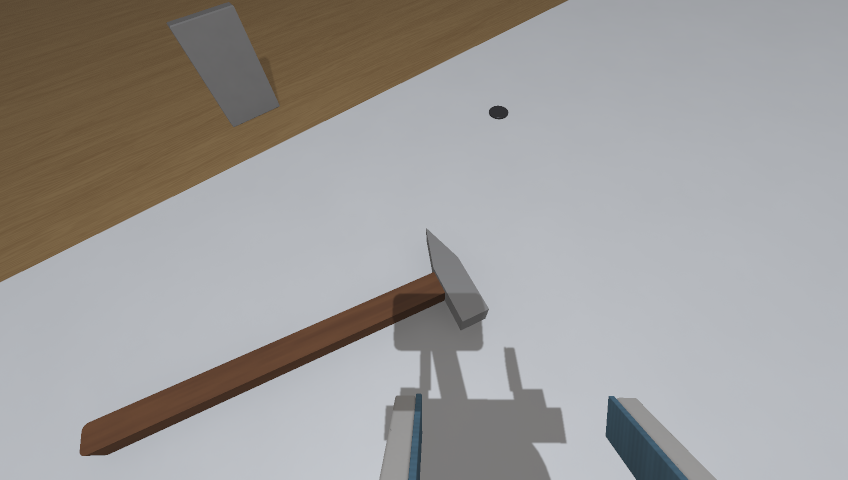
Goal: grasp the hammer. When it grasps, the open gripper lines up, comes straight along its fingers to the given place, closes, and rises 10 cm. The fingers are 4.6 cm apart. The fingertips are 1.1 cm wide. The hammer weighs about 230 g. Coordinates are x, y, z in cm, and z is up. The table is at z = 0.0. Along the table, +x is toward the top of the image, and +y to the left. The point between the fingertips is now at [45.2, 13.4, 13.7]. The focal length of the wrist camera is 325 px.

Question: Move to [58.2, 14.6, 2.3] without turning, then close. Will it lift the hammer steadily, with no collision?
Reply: No.
